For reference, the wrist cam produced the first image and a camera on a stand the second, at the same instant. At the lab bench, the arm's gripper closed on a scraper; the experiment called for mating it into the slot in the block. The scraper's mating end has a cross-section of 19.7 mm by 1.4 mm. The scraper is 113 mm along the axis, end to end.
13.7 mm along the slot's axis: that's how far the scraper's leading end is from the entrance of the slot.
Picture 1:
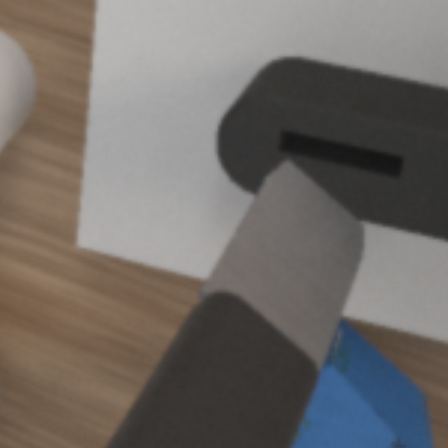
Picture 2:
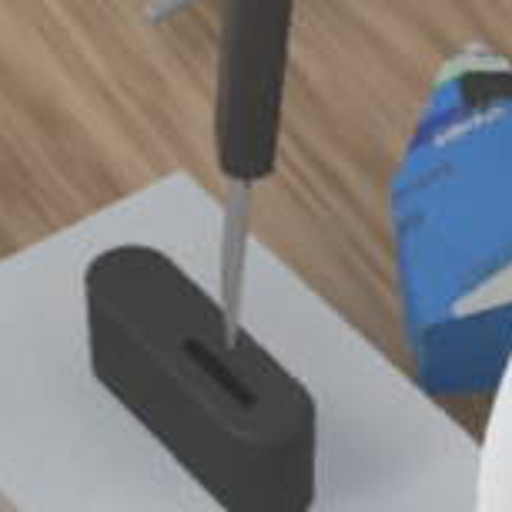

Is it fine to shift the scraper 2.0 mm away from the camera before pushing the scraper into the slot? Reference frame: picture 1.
Not yet. That move goes the wrong way. Tilt the scraper's back end 6 deg toward the camera, pivoting on its tip. Twist it 31 deg counterclockwise, as seen from its back end. Shift the scraper 2.0 mm toward the camera. Then slide it straight in.

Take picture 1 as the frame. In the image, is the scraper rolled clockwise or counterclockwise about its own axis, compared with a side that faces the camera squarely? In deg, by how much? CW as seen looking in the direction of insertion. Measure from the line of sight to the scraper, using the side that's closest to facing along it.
18 deg clockwise

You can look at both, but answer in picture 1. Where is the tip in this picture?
(325, 194)

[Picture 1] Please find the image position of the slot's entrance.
(340, 153)

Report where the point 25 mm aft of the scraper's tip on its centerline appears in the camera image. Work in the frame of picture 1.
(288, 274)

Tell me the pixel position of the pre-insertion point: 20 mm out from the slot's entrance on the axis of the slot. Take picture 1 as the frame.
(320, 197)

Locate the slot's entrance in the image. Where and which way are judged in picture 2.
(219, 372)

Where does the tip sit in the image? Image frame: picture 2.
(226, 319)

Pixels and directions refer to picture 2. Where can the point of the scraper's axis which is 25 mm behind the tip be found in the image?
(235, 223)

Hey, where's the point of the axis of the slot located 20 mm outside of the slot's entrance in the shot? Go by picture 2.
(217, 301)

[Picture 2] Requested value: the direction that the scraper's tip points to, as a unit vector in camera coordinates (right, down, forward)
[-0.10, 0.65, 0.75]

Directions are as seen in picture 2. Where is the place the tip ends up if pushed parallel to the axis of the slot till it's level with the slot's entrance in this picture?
(227, 368)

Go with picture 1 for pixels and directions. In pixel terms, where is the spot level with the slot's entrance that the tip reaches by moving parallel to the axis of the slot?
(338, 164)
